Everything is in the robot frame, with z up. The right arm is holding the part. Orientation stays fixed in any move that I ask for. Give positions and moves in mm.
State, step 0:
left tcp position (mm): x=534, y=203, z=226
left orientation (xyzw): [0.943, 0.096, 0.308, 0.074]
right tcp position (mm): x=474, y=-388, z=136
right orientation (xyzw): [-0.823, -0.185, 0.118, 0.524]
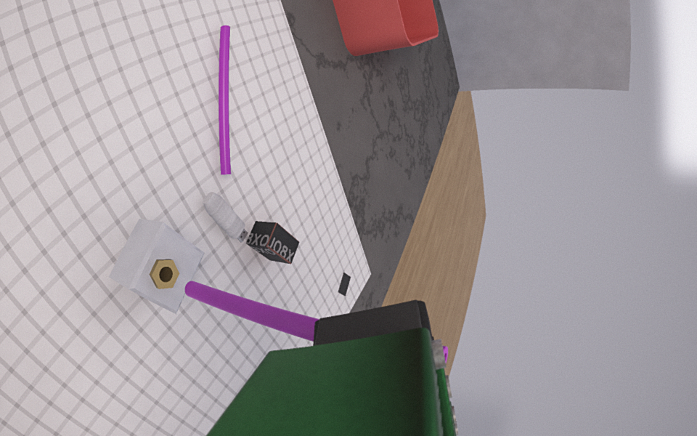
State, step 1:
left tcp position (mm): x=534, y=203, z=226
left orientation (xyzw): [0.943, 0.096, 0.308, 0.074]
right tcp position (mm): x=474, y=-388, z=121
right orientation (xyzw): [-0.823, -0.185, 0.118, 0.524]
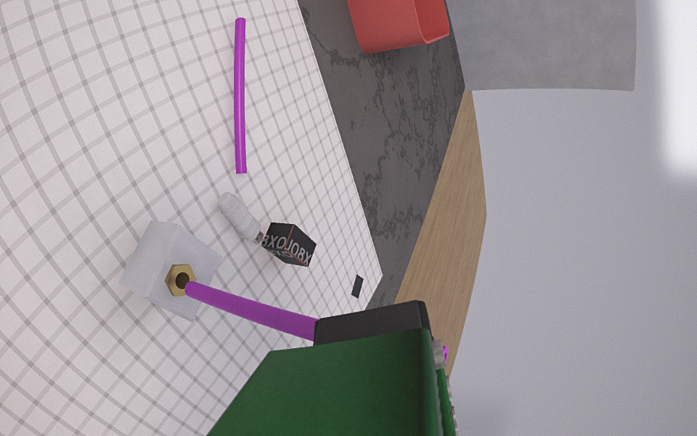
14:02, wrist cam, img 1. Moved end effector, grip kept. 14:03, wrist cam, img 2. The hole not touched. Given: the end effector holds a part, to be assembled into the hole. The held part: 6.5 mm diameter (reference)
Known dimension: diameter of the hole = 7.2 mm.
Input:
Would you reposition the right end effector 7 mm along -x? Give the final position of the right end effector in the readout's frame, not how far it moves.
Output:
x=467, y=-388, z=121
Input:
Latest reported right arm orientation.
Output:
[-0.823, -0.185, 0.118, 0.524]
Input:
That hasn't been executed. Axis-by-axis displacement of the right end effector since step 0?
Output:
x=0, y=0, z=-15
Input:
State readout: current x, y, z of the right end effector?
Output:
x=474, y=-388, z=121
